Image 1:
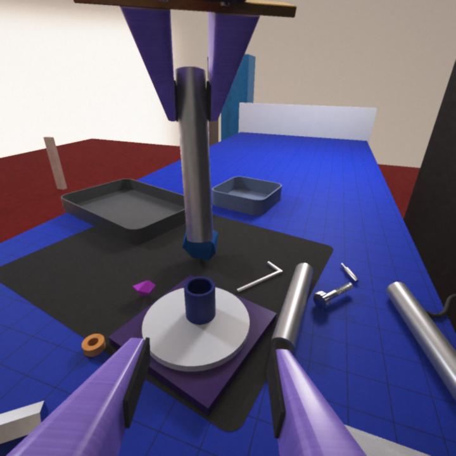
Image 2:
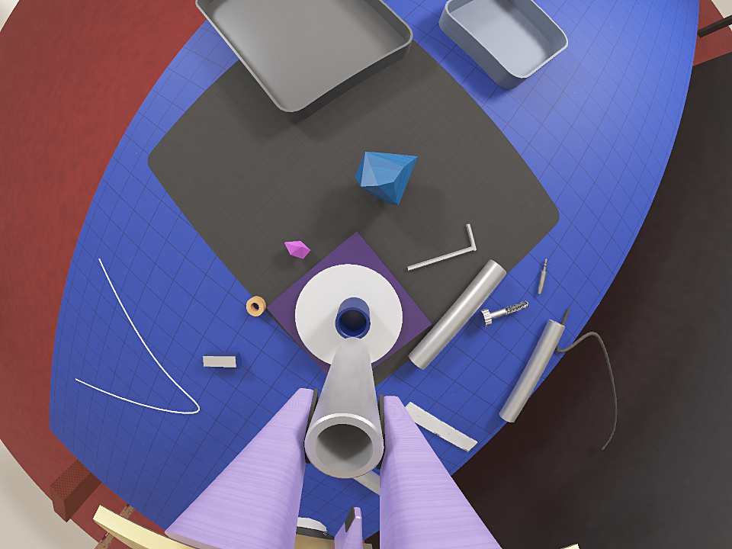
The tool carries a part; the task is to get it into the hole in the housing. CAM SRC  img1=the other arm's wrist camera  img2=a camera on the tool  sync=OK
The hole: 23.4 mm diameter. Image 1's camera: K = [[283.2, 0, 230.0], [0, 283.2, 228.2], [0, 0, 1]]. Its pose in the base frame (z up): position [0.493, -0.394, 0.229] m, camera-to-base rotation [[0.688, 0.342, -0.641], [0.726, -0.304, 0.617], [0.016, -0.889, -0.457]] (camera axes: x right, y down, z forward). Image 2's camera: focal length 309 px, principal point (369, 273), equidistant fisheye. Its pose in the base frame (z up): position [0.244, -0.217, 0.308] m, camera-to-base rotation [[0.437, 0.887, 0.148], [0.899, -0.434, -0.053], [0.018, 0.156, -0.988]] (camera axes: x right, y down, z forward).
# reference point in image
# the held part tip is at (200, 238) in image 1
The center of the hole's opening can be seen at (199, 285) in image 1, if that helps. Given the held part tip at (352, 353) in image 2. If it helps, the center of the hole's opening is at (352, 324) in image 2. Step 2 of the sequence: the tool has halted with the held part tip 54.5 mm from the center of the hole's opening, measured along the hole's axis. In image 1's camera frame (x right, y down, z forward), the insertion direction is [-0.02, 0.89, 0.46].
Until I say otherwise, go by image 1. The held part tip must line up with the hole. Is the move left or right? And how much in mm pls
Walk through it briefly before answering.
Leading end at (200, 238), hole at (199, 285)
Gap along the axis ≈ 54.5 mm
Pushed straight in, it lands at (202, 287)
Its miss has a component of 2.5 px right
Scale that way ≈ 1.04 px/mm
Offset = 2.5 / 1.04 = 2.4 mm
Final answer: Left, 2.4 mm
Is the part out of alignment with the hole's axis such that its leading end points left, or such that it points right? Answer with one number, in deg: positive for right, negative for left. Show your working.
Leading end at (200, 238)
50 mm back along its center line: (196, 180)
If it were straight, that would be at (198, 183)
The difference has a component of 1.4 px left
At about 1.24 px/mm, that's 1.4 / 1.24 = 1.1 mm
Its tail end leans asin(1.1 / 50) = 1° that way, so its leading end points right
Final answer: 1
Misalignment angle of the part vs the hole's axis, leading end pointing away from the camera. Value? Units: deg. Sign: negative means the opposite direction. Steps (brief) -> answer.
If it were straight, the part would be seen about 61° from end-on
It's seen about 72° from end-on
Its tail end leans 72 - 61 = 11° away from the camera, so its leading end points toward the camera
Final answer: -11
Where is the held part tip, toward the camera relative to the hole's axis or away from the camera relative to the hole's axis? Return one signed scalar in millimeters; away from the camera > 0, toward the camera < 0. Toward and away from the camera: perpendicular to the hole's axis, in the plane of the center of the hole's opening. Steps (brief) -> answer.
Image 1: leading end at (200, 238), hole at (199, 285)
Image 2: leading end at (352, 353), hole at (352, 324)
Let g be the gap along the axis, d the offset away from image 1's camera, and s the offset to the right in image 1
s ≈ 2.4 mm
In image 1 it looks 40.7 mm out along the axis: 0.78 g + 0.62 d = 40.7
In image 2 it looks 20.4 mm out along the axis: 0.32 g - 0.95 d + 0.07 s = 20.4
Solving: g = 54.5 mm, d = -2.9 mm
Final answer: -2.9
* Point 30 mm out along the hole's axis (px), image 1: (198, 259)
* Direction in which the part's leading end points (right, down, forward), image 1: [0.03, 0.96, 0.28]
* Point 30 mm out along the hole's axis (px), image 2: (351, 336)
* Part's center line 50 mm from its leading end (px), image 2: (350, 372)
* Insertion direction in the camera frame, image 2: [-0.02, -0.16, 0.99]
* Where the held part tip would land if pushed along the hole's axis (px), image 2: (354, 327)
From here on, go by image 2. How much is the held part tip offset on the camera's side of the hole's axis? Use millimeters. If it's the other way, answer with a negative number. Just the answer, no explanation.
-3.4
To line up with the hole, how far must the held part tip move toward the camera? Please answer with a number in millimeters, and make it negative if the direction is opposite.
3.4
